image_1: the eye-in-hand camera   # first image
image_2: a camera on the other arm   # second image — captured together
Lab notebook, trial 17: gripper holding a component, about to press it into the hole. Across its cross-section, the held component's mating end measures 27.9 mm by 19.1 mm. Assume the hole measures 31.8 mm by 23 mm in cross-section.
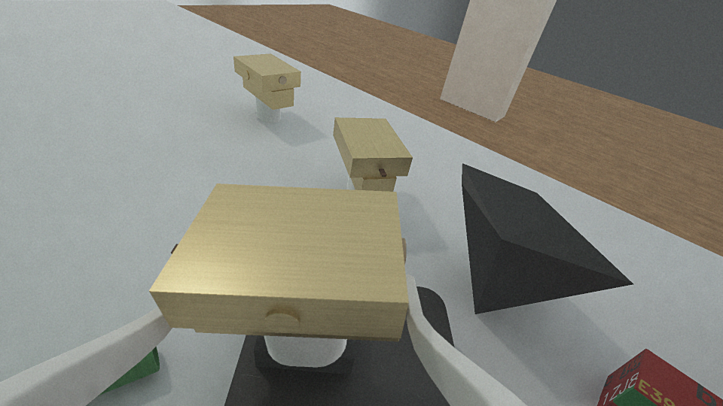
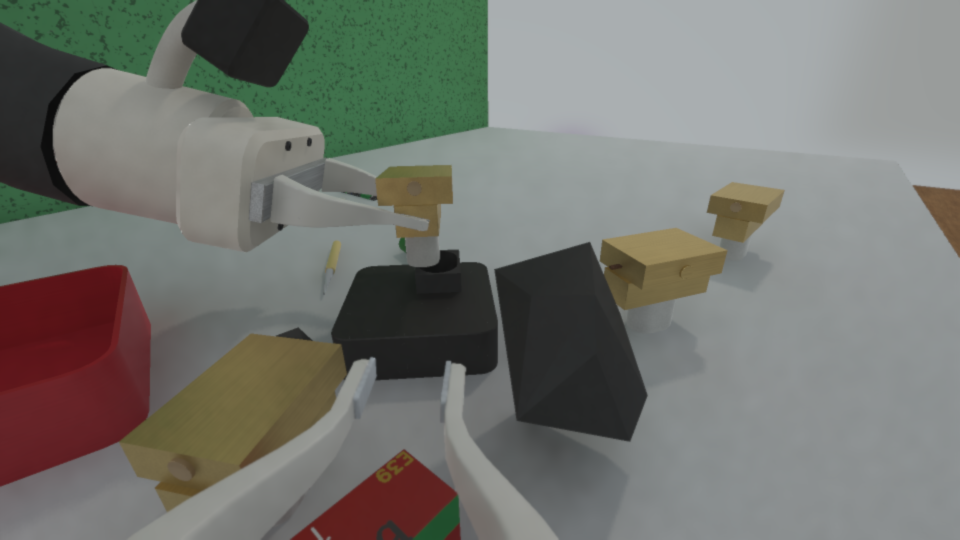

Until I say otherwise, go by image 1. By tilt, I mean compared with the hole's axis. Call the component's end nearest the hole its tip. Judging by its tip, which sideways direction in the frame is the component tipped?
Right

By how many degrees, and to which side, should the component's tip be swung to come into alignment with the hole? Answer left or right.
5.9 degrees, left

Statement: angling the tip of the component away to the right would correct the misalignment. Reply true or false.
false

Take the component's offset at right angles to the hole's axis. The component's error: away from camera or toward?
Toward the camera.

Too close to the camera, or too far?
Too close.

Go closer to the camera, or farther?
Farther.
